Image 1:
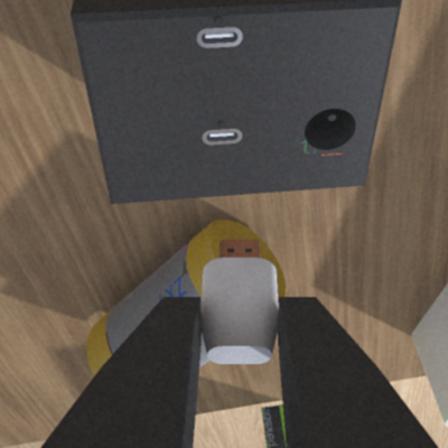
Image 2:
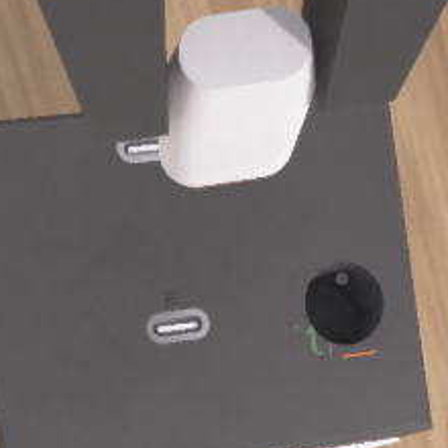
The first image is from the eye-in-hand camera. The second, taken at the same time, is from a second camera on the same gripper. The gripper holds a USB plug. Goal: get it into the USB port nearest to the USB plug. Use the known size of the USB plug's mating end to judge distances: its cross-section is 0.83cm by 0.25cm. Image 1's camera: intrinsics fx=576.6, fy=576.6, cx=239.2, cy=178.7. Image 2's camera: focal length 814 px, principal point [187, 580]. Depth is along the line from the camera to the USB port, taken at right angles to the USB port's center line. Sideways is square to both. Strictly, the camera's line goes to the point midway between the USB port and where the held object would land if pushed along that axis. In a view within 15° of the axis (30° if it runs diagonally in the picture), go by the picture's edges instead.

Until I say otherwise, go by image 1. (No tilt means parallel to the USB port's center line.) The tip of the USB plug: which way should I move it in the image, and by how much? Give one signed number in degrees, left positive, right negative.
6.0°
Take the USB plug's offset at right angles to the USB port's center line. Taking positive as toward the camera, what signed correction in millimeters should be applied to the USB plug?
-6.9 mm
